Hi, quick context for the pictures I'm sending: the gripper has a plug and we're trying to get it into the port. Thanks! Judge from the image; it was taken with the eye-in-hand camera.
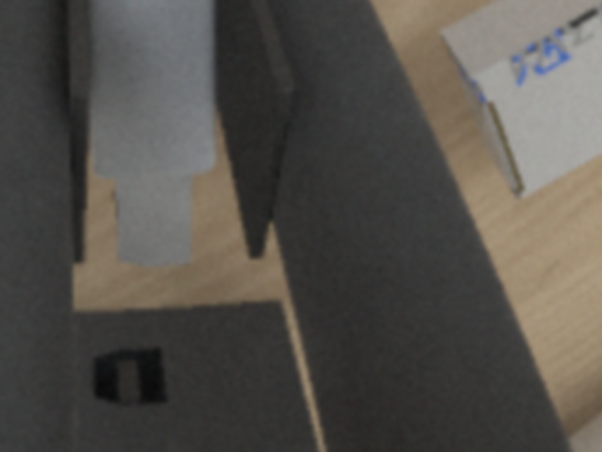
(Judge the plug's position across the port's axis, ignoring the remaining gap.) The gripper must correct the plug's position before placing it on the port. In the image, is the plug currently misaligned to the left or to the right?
To the right
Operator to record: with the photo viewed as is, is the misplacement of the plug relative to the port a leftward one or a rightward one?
Rightward
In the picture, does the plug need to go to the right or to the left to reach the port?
It needs to go to the left.
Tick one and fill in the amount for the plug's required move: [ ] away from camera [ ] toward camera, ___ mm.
Toward camera, 3 mm
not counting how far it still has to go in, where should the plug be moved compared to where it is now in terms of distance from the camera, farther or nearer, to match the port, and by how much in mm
nearer, 3 mm
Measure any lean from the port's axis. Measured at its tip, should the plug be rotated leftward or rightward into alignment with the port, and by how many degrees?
Leftward, 2°
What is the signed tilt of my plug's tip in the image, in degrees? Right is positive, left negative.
2°
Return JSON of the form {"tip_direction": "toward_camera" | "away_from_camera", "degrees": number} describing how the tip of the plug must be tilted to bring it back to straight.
{"tip_direction": "away_from_camera", "degrees": 6}
